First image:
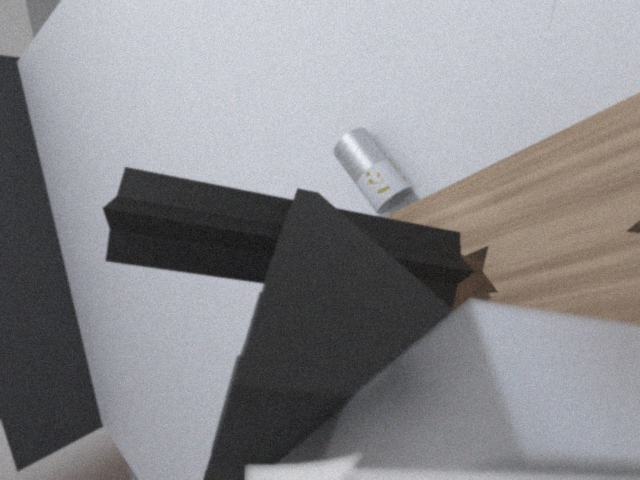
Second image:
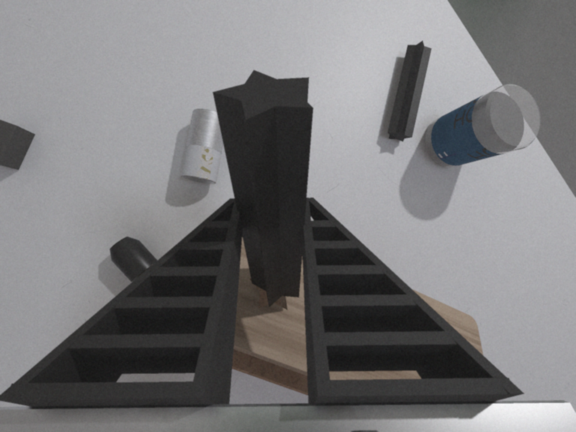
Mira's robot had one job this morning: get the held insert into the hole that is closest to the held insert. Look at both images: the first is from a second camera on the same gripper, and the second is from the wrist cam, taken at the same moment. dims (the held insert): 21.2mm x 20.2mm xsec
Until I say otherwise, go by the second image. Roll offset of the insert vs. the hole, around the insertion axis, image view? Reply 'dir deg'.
ccw 13.8
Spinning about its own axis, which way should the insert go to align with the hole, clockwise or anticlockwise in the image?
It should go clockwise.
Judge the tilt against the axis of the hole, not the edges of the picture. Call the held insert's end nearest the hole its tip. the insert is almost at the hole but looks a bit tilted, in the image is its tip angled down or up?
its tip is angled down.
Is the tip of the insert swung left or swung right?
It's swung right.
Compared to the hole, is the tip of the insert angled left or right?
Right.
